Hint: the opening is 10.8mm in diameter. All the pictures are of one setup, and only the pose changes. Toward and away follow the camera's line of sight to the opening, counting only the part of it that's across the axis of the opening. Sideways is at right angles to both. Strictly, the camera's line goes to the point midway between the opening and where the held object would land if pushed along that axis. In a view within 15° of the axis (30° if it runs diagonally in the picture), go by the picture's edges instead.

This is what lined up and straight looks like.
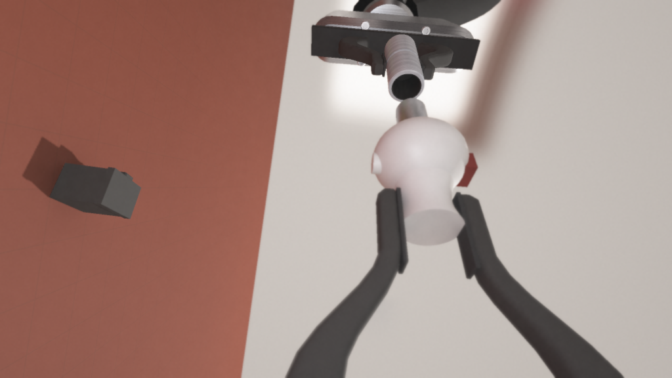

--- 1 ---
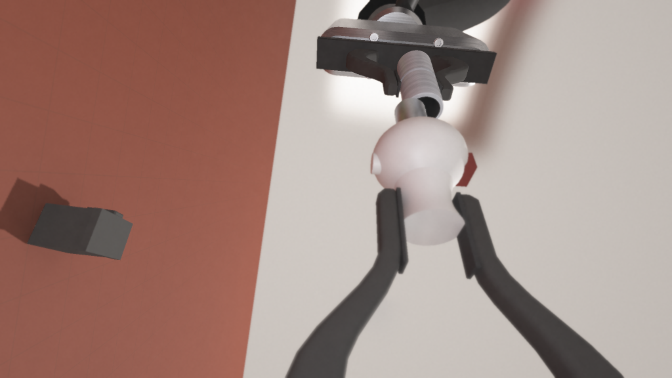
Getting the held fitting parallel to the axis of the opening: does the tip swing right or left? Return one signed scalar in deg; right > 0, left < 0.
0.4

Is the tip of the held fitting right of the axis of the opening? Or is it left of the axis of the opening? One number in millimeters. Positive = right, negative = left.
-4.7
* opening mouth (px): (423,110)
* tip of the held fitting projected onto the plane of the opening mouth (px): (409,110)

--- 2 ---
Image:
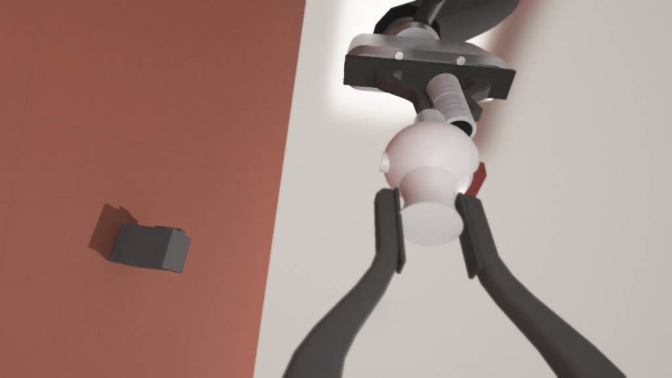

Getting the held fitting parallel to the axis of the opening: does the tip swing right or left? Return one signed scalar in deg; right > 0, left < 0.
-6.1

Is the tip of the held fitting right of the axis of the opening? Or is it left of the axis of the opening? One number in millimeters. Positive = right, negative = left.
-8.1
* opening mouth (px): (456,132)
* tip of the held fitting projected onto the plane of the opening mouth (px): (428,117)

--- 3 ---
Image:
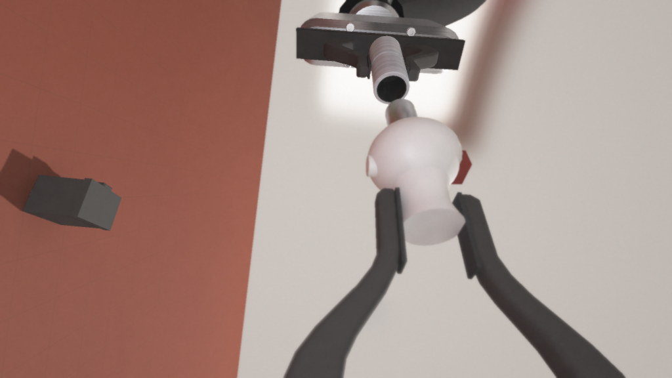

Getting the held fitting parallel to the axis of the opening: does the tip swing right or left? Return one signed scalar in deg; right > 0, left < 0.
2.5

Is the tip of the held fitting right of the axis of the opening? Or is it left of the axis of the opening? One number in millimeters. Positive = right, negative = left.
1.4
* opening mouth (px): (391,89)
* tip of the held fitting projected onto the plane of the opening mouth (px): (395,90)

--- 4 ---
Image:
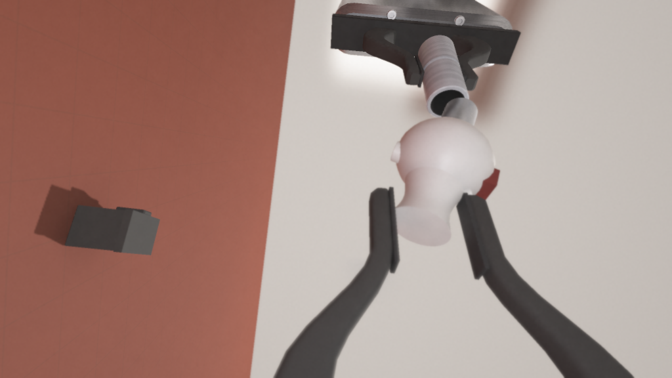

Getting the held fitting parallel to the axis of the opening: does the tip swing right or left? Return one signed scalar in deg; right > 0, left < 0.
-19.1

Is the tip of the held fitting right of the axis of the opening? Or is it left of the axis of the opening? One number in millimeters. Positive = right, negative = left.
3.6
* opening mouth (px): (447,103)
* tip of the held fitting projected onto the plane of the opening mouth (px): (459,104)

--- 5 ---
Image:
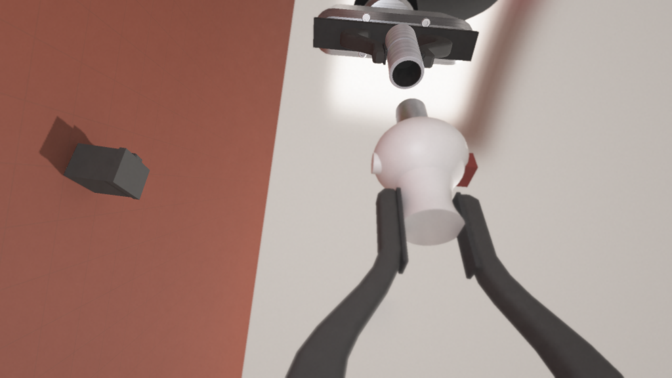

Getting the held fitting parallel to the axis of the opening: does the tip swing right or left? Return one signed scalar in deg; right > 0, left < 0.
0.0

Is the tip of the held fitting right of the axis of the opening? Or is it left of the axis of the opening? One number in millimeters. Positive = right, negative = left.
-1.0
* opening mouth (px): (406,74)
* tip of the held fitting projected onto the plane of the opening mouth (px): (404,77)

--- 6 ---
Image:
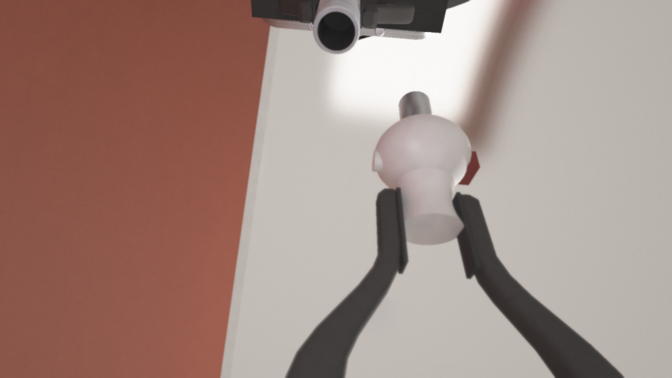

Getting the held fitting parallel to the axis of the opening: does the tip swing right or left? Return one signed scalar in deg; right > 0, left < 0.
-1.5

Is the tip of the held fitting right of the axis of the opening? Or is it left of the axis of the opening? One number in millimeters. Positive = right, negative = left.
22.9
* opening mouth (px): (336,32)
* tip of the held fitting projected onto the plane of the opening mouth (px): (413,100)

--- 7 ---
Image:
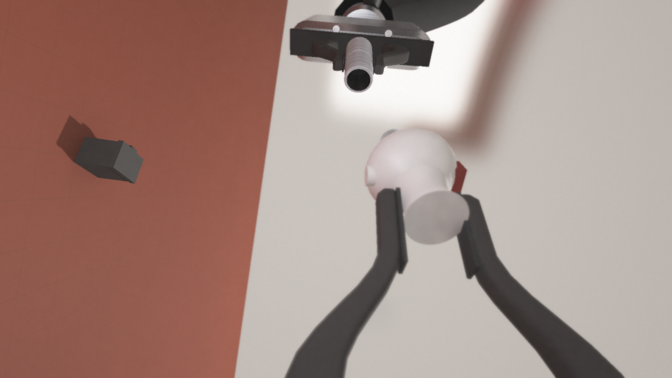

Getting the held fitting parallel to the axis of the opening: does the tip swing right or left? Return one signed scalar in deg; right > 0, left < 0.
8.1

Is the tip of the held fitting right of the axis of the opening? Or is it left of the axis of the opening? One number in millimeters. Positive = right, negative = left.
13.3
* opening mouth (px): (358,80)
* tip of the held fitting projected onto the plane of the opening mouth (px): (387,80)
